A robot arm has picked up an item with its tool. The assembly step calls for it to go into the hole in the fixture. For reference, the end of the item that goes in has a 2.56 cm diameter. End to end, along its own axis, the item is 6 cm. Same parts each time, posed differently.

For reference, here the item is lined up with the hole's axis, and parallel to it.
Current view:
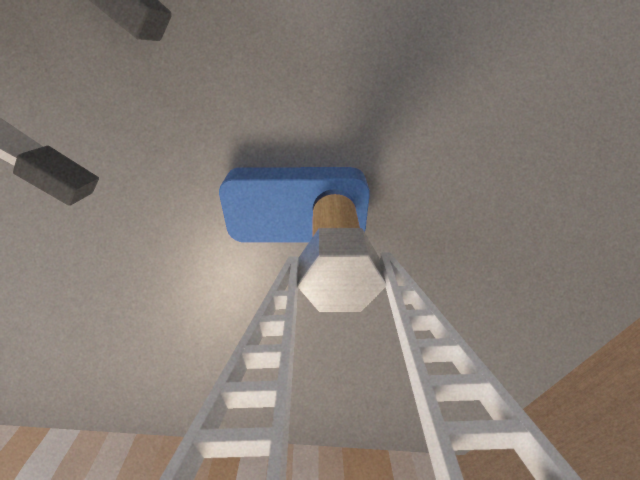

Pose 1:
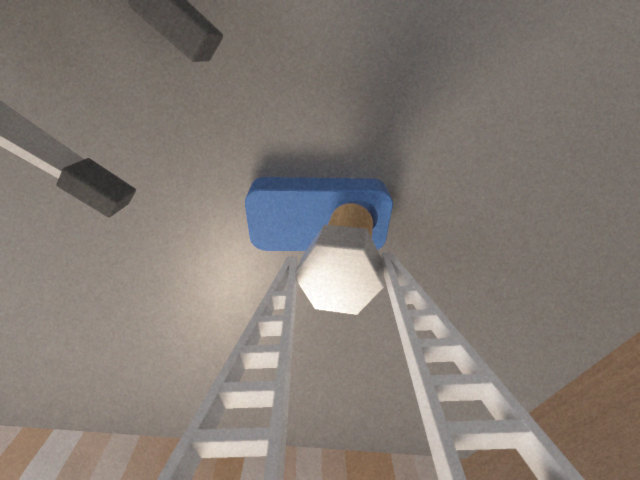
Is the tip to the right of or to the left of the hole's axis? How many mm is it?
3.8 mm left
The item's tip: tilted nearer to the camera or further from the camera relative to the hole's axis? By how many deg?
10.5° further
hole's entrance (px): [356, 219]
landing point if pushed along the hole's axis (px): [350, 218]

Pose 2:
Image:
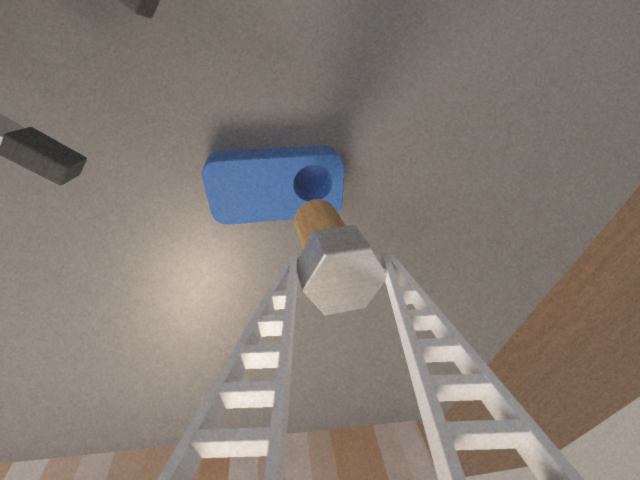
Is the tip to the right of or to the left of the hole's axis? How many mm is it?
5.2 mm left
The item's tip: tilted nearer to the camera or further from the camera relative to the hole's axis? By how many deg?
2.2° further
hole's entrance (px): [313, 184]
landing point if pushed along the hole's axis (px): [309, 197]

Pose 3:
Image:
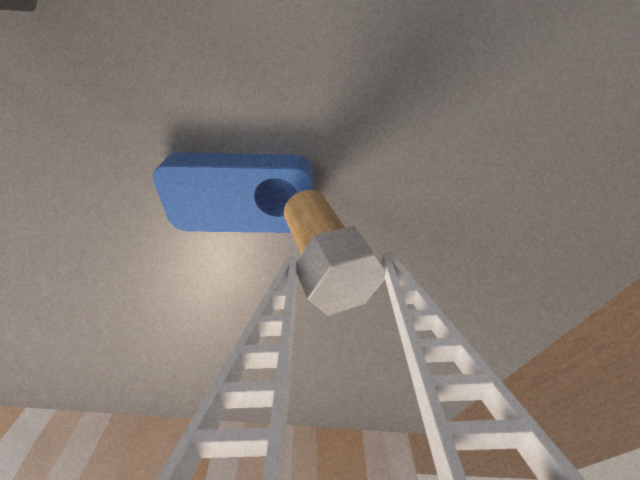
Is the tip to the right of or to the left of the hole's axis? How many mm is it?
17.2 mm right
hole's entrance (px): [276, 198]
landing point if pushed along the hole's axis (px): [305, 203]

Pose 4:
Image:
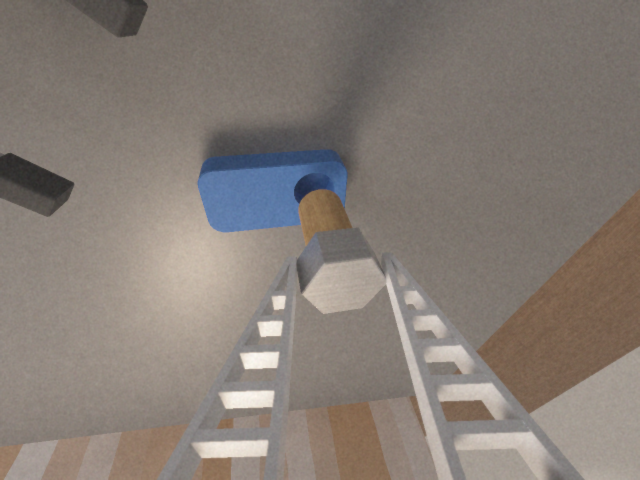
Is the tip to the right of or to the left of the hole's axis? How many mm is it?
0.2 mm right
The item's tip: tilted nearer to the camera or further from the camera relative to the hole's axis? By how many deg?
0.0°
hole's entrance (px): [314, 191]
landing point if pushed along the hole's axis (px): [314, 191]

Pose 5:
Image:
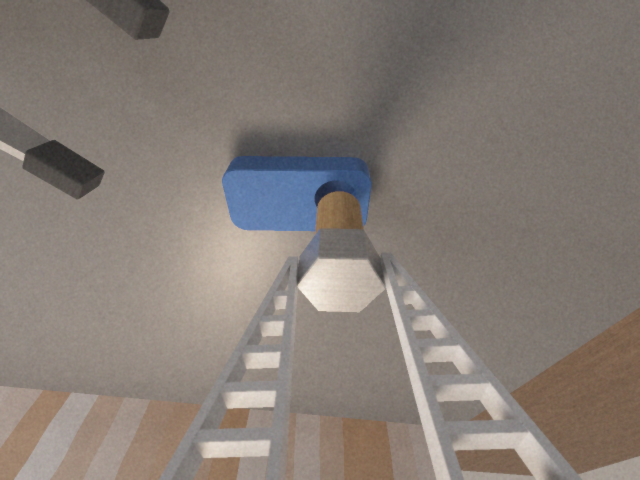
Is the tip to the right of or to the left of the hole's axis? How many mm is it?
1.6 mm right
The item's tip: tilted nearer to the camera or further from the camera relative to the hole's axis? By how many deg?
2.1° further
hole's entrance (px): [335, 199]
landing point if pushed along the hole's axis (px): [338, 200]

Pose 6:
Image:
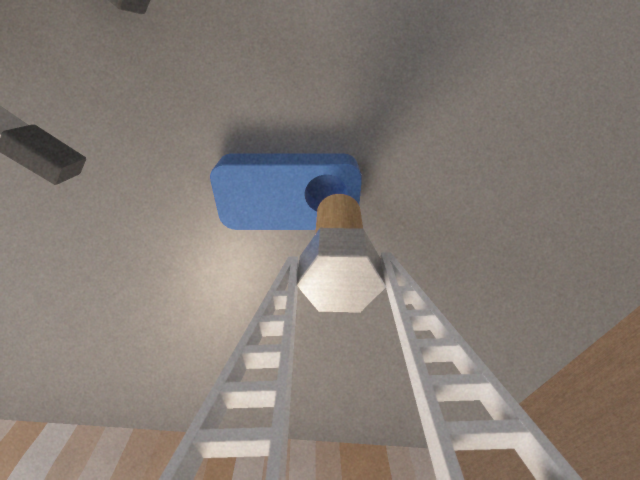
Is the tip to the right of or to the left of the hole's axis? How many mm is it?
6.5 mm right
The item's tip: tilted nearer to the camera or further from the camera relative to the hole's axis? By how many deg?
0.1° nearer
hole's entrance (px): [326, 194]
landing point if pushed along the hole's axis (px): [337, 204]
